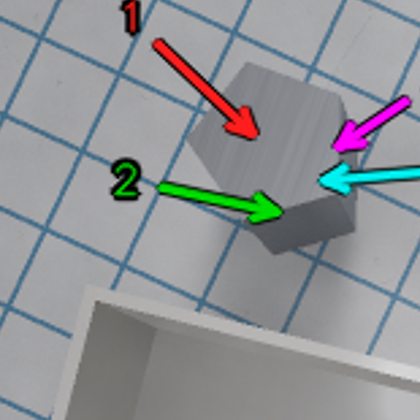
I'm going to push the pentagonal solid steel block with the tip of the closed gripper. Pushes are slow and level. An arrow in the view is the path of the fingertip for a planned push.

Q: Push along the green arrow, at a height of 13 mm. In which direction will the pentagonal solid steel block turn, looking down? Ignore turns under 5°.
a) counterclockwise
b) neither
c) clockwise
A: a
